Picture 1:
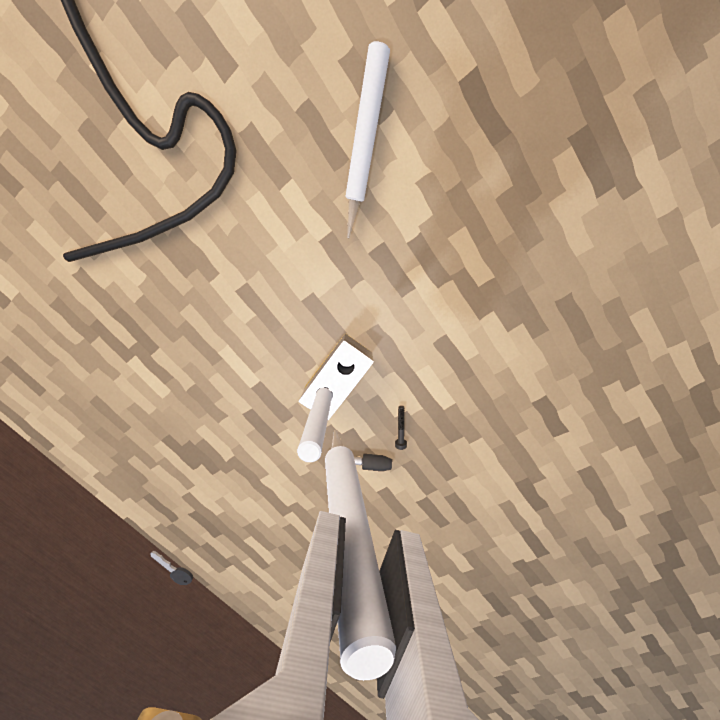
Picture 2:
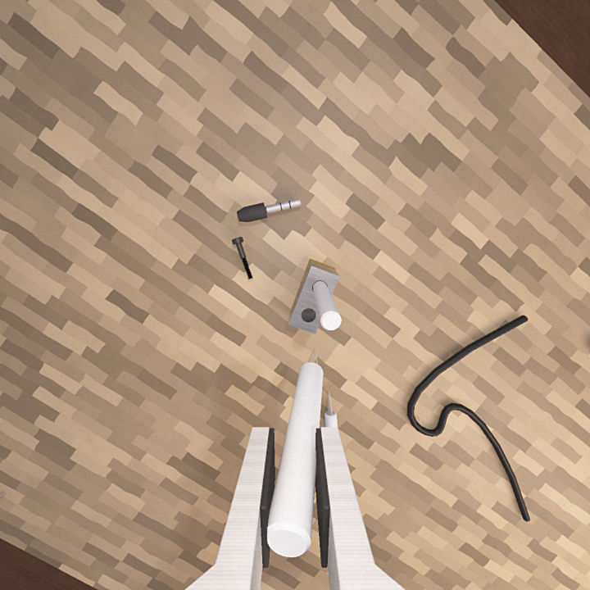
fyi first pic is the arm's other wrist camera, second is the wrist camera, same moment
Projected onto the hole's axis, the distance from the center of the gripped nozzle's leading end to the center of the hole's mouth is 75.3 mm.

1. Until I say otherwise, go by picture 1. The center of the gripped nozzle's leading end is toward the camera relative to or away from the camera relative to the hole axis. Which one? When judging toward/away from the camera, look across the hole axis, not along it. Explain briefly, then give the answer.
Picture 1: leading end at (335, 431), hole at (345, 366)
Picture 2: leading end at (314, 349), hole at (308, 315)
Let g be the gap along the axis, d the offset away from picture 1's camera, and s the offset to the right in picture 1
s ≈ -0.7 mm
In picture 1 it looks 29.5 mm out along the axis: 0.3 g + 0.96 d + 0.01 s = 29.5
In picture 2 it looks 19.0 mm out along the axis: 0.35 g - 0.94 d = 19.0
Solving: g = 74.4 mm, d = 7.5 mm
So: away

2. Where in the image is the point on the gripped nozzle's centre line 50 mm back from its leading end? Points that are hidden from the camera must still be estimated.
(346, 506)

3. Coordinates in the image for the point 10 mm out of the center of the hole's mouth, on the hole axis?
(345, 371)

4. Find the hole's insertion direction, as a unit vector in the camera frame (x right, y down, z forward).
[0.00, -0.28, 0.96]

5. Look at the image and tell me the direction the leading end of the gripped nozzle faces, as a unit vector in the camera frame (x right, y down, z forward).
[-0.14, -0.28, 0.95]

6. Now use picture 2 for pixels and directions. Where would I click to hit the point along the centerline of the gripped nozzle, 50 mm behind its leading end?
(305, 412)

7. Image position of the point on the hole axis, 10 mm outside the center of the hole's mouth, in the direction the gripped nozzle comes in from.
(309, 319)

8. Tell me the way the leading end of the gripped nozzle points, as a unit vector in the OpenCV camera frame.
[0.13, -0.30, 0.94]

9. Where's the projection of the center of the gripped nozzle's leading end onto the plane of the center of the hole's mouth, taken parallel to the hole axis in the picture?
(308, 306)

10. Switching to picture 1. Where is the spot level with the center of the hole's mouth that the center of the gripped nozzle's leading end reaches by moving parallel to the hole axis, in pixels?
(343, 377)
